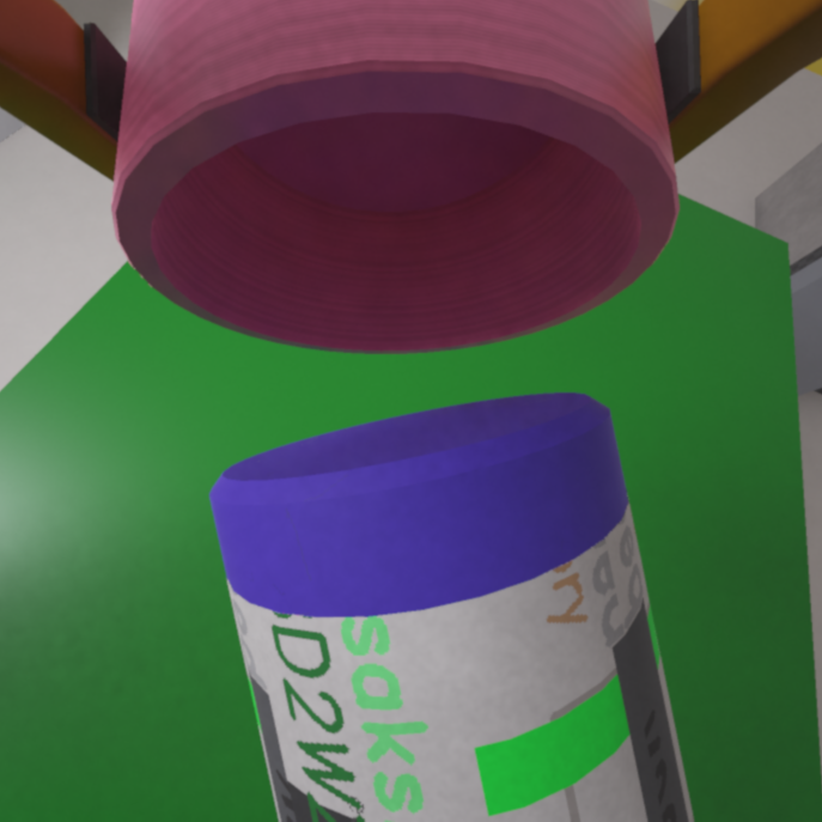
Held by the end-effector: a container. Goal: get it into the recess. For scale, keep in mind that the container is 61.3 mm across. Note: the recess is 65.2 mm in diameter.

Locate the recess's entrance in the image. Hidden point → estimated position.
[397, 294]

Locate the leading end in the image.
[404, 427]

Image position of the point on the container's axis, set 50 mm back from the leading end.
[465, 714]

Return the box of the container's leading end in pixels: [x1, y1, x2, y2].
[223, 392, 590, 480]

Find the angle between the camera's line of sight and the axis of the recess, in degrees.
66 deg

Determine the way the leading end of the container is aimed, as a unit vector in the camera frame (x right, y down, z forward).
[-0.21, -0.98, -0.01]

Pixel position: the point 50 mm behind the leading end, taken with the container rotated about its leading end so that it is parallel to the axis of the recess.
[414, 767]

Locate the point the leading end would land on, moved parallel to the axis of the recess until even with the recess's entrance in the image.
[401, 313]

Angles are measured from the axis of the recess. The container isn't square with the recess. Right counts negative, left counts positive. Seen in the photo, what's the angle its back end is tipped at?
-10°

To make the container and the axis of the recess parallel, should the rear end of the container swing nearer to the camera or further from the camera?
Nearer

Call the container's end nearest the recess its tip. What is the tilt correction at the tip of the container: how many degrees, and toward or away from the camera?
10° away from the camera

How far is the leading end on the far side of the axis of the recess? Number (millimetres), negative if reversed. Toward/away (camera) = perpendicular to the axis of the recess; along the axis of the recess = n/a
8.4

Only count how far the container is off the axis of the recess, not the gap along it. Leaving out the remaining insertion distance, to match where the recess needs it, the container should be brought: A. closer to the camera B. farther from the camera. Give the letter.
A

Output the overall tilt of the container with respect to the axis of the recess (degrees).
15 deg
